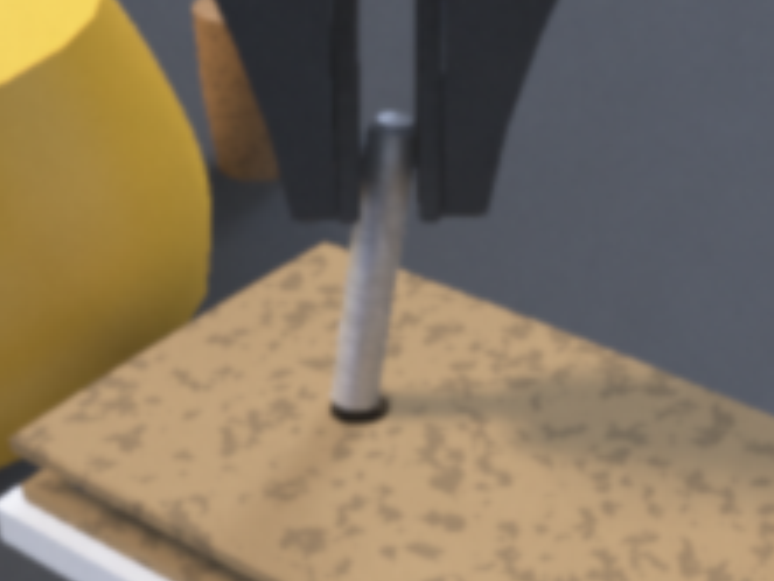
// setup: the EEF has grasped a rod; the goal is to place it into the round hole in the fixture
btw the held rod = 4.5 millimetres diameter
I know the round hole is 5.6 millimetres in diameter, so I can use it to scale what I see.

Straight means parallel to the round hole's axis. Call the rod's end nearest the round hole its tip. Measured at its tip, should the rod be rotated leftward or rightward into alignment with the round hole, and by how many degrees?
Rightward, 9°

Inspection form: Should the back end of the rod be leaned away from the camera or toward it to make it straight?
The back end should be leaned 2° toward the camera.
